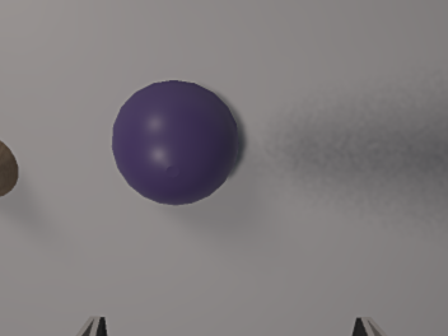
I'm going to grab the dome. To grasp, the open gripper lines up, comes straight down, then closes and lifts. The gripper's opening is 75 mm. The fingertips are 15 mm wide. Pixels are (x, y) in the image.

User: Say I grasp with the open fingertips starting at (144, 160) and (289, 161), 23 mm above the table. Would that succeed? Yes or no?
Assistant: No
